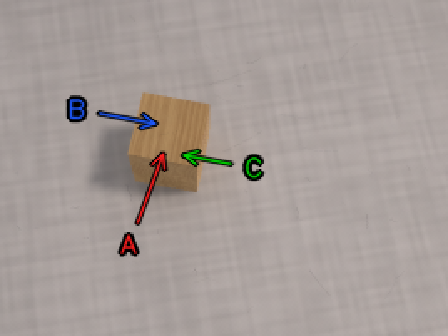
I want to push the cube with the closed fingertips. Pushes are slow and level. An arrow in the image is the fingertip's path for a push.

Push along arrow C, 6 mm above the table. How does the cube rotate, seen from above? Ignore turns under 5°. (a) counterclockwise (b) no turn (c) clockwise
b

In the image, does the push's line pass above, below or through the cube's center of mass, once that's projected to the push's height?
Through it

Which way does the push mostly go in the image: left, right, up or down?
left

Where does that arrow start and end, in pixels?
From (230, 164) to (184, 155)
